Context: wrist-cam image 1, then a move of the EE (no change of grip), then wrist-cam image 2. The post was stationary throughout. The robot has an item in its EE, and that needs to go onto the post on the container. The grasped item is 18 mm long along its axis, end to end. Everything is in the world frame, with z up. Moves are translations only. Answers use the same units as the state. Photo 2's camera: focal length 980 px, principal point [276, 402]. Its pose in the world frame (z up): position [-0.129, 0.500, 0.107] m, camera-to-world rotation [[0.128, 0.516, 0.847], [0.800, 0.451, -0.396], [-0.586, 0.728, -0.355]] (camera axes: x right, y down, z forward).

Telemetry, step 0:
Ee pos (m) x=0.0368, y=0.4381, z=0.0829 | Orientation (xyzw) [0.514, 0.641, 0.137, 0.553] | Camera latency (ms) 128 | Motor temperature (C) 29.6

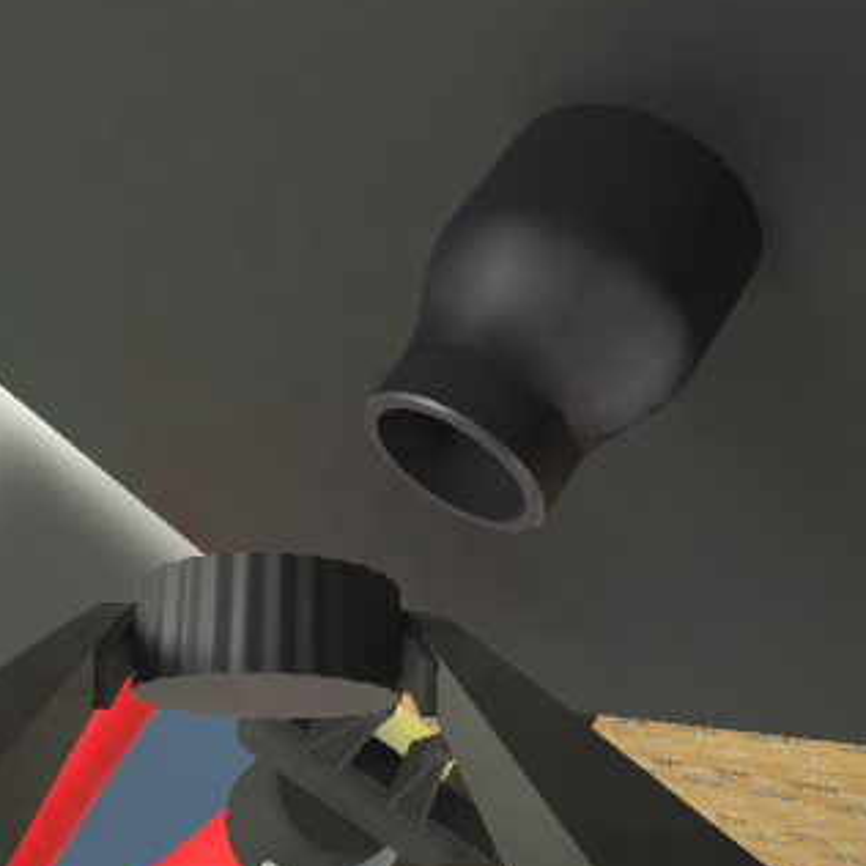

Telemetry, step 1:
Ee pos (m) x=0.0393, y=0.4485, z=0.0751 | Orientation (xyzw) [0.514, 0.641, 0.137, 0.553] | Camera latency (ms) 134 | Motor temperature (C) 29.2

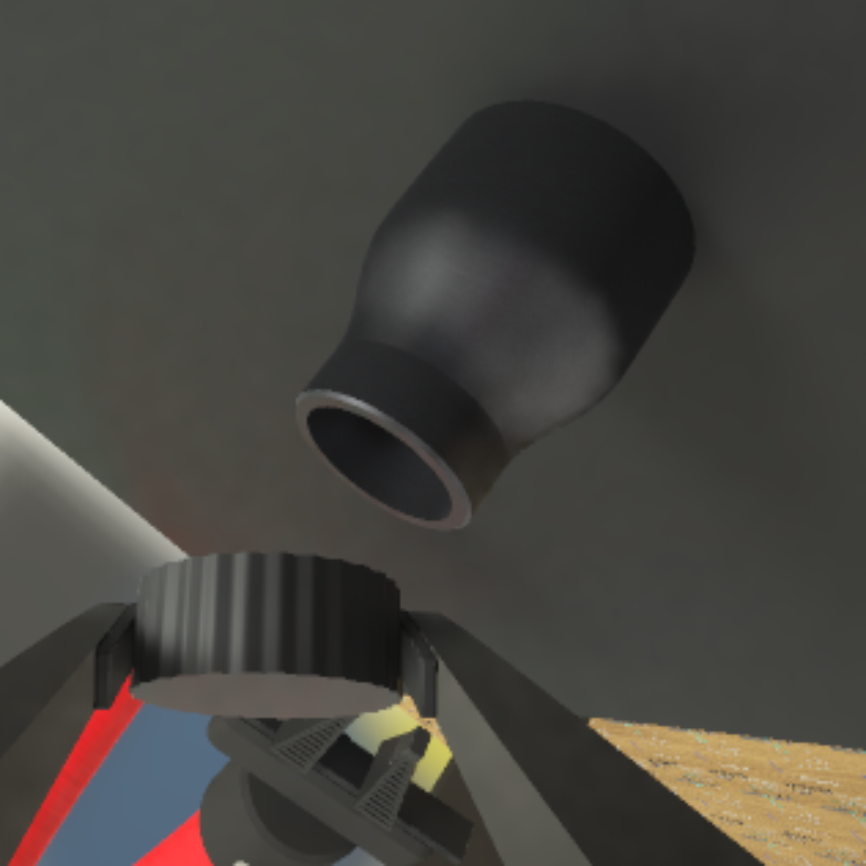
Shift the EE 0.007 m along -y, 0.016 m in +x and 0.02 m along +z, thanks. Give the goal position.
x=0.0553, y=0.4415, z=0.0951
